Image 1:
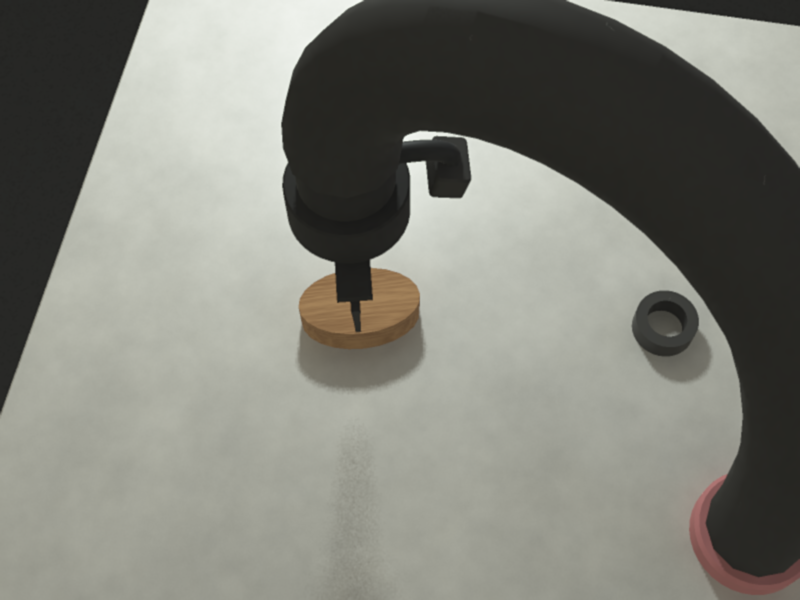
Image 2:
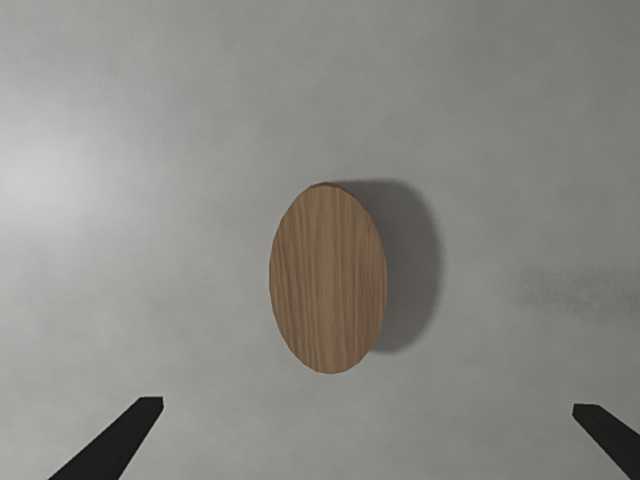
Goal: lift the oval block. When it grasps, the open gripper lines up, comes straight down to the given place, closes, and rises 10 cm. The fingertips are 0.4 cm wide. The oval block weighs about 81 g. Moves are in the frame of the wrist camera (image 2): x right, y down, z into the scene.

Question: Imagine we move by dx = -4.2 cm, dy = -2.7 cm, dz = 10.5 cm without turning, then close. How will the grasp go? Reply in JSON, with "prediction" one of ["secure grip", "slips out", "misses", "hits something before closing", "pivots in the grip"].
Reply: {"prediction": "hits something before closing"}

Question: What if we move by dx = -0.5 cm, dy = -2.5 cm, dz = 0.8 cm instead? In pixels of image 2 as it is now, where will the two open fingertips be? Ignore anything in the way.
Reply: (156, 302) and (534, 306)

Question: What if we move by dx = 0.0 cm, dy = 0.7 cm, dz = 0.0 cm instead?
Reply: (163, 428) and (572, 436)

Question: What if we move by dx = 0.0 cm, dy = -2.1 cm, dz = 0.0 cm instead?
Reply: (163, 322) and (572, 327)

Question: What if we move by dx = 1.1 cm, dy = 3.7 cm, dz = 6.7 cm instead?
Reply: (250, 419) and (492, 424)

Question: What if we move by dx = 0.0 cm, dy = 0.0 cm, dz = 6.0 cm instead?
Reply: (222, 340) and (475, 344)
